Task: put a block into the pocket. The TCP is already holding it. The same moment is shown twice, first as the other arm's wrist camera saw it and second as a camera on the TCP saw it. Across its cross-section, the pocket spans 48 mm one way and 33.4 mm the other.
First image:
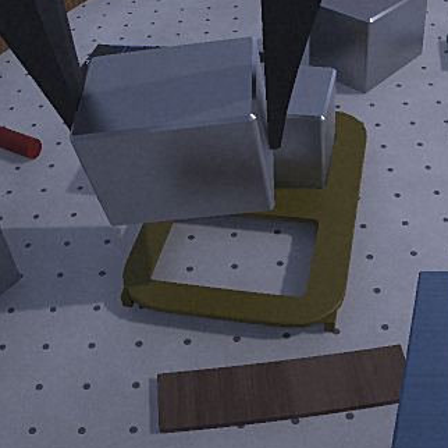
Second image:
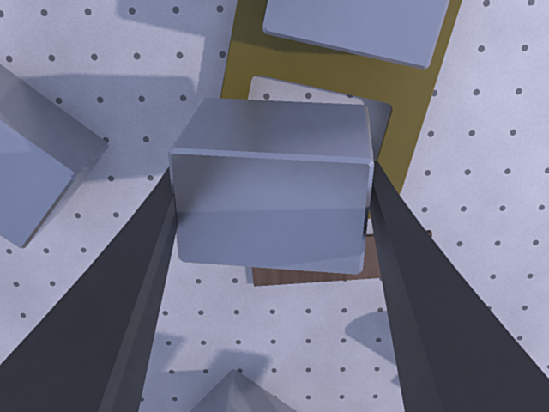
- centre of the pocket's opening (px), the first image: (236, 248)
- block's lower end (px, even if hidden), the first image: (193, 176)
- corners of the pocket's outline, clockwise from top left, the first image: (177, 205), (319, 219), (304, 297), (147, 278)
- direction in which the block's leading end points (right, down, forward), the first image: [0.02, 0.67, 0.74]
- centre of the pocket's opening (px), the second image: (312, 137)
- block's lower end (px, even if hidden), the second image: (282, 152)
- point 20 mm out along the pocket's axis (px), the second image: (315, 154)
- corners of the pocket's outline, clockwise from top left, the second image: (252, 73), (394, 104), (367, 196), (234, 169)
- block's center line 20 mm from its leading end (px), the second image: (275, 185)
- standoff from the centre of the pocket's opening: 27 mm
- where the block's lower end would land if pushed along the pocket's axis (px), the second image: (282, 129)
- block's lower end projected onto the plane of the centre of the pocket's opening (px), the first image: (203, 243)

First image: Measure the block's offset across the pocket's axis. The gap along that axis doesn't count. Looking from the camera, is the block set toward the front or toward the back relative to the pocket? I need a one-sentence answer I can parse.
It is set toward the back.

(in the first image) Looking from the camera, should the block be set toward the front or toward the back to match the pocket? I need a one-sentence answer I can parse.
It should be set toward the front.

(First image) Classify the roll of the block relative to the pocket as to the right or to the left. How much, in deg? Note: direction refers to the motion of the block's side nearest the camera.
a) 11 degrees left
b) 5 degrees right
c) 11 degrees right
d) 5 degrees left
c

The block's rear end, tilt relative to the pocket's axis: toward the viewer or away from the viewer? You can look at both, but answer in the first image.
toward

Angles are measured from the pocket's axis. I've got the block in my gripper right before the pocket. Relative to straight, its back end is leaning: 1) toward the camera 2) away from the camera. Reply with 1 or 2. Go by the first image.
1

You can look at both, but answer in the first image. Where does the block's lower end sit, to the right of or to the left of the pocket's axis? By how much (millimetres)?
10 mm left

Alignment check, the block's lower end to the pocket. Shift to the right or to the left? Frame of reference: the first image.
right

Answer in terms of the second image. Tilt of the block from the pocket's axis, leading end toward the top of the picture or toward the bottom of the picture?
up
